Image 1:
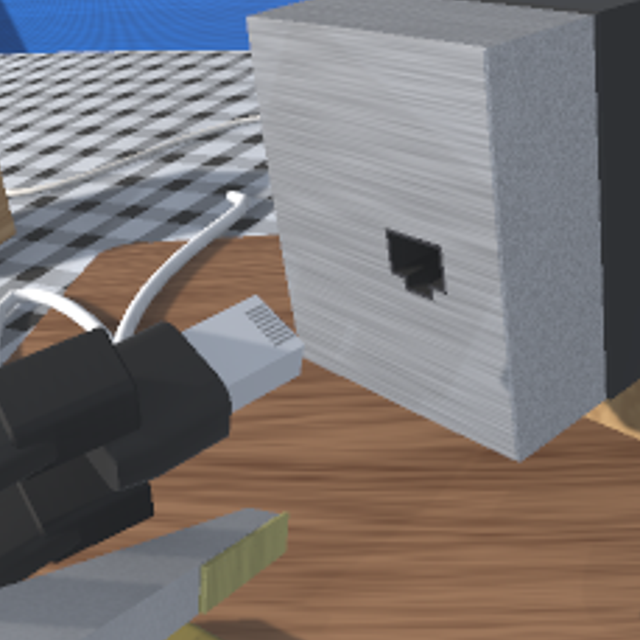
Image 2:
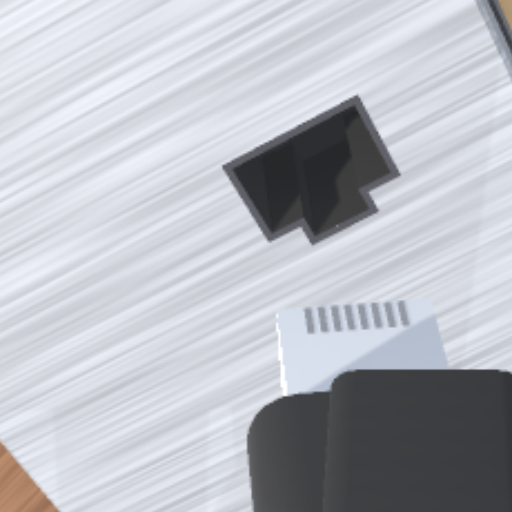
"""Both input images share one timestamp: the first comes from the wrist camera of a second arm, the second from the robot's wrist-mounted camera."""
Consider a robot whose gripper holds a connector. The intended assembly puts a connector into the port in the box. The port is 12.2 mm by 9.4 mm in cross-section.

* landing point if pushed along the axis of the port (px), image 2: [323, 164]
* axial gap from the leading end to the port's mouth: 29 mm
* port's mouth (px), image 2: [312, 170]
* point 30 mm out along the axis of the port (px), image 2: [343, 354]
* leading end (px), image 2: [354, 339]
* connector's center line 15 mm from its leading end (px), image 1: [196, 377]
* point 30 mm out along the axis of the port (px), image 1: [268, 334]
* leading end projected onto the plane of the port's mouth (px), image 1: [419, 262]
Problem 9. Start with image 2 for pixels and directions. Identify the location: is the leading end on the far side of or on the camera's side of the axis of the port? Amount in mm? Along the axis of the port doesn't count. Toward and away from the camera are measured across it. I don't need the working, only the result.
0 mm
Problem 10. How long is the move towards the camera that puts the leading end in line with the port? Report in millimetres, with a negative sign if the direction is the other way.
0
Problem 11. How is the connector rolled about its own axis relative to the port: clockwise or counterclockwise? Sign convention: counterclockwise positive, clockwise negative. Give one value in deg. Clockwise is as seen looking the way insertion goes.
-25
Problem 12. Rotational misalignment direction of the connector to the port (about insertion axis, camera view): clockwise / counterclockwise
clockwise
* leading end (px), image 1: [279, 334]
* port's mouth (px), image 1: [415, 260]
